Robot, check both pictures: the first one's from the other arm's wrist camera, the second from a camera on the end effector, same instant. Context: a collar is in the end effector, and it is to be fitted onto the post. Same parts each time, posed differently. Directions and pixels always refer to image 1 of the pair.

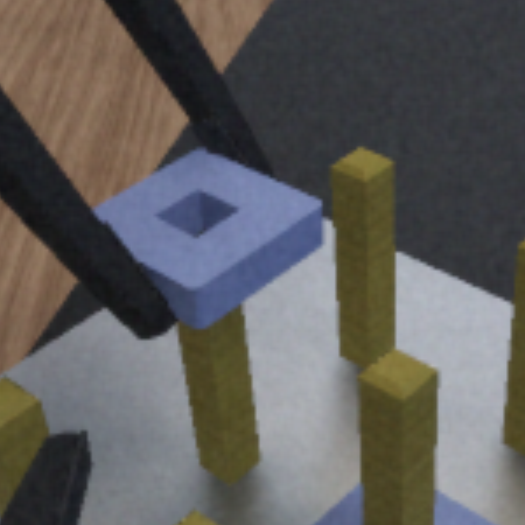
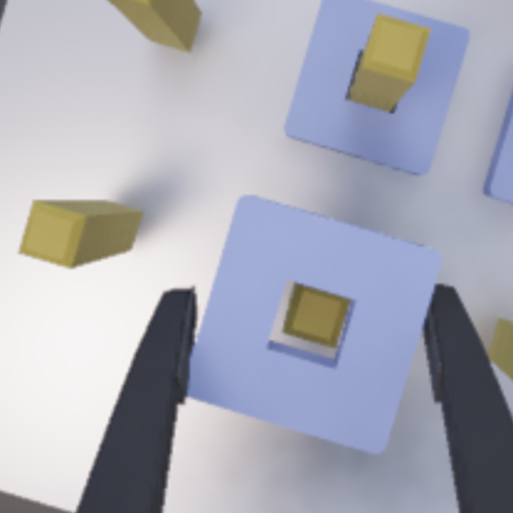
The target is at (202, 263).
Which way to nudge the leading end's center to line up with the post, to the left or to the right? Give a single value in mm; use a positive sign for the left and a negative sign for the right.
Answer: 0.5
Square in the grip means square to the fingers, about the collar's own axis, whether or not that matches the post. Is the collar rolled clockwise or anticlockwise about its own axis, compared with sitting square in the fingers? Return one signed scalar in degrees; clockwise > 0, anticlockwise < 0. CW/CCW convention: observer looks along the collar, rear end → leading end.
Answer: 17.4
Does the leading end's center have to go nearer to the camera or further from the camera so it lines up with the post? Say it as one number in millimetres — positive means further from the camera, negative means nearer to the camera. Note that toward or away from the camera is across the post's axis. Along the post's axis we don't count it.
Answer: -0.7
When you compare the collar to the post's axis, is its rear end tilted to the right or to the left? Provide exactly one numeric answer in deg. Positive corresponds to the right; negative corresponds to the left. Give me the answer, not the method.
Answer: -0.1
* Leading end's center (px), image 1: (203, 253)

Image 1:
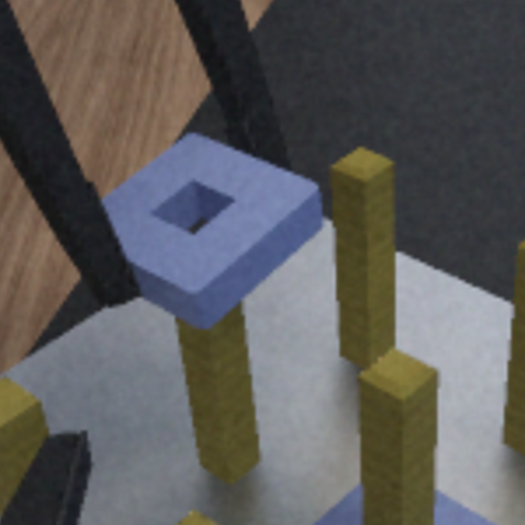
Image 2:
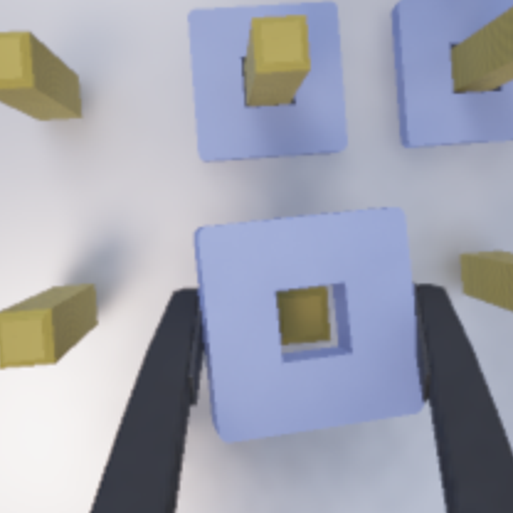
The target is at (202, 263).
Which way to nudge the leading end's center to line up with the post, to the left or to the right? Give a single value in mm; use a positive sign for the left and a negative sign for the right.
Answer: 0.7
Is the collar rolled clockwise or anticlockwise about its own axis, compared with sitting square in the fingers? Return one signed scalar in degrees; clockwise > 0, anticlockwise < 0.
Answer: -5.1
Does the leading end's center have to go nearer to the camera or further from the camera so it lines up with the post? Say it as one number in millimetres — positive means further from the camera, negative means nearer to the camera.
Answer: 0.2
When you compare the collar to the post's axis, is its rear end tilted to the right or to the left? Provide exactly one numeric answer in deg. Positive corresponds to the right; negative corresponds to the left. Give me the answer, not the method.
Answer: -5.2
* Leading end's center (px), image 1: (202, 244)

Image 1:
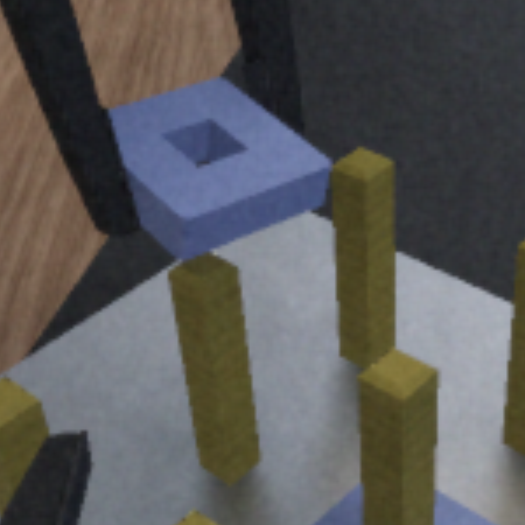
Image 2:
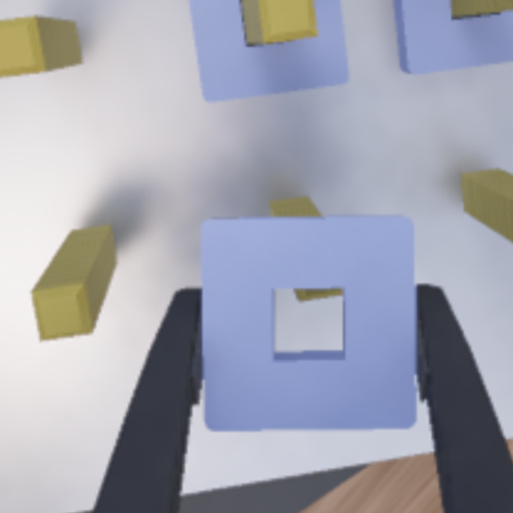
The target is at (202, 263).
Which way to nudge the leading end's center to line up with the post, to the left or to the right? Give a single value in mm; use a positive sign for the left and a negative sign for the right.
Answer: 1.7
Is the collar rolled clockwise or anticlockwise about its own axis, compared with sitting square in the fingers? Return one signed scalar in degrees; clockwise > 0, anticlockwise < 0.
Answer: 0.0
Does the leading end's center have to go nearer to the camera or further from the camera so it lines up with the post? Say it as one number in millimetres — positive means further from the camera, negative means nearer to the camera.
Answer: -4.9
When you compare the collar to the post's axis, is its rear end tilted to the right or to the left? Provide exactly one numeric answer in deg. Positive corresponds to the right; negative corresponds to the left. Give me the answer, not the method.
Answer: 11.2
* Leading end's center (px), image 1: (200, 184)

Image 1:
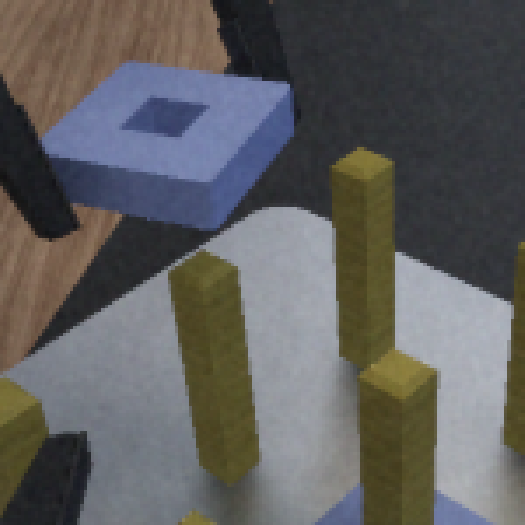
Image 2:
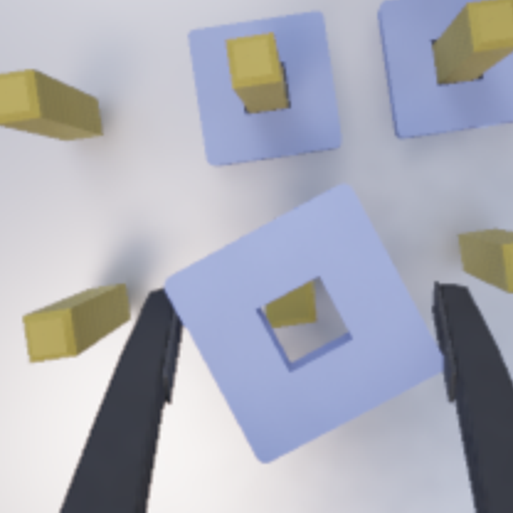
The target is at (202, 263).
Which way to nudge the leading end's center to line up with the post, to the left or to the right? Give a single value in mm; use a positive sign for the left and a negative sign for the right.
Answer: -2.7
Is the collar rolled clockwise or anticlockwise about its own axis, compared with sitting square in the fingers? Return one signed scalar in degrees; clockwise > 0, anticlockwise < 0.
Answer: -27.4
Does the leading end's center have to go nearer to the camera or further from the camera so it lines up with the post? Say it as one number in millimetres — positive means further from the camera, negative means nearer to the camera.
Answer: 1.8
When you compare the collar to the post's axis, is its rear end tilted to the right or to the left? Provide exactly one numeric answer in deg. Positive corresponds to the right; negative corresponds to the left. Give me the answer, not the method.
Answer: 0.0
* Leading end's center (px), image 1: (171, 163)

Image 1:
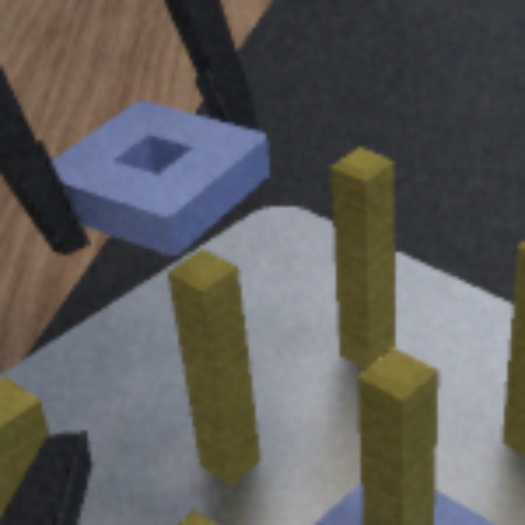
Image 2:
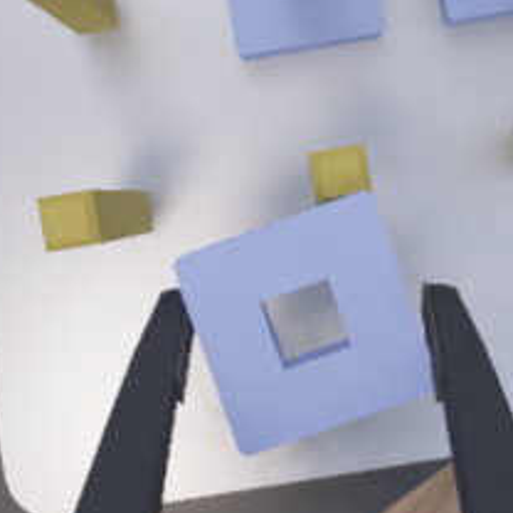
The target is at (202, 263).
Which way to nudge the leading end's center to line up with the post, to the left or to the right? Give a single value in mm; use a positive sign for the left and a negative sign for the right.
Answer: -6.0
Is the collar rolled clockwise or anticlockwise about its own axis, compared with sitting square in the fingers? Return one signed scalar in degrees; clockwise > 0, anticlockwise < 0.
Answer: -18.7
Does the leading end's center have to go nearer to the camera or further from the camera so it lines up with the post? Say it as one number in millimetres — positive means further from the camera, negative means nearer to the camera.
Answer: -23.4
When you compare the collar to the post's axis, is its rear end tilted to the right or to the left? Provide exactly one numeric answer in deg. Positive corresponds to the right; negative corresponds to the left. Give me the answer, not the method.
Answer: 0.0
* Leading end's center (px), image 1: (159, 193)
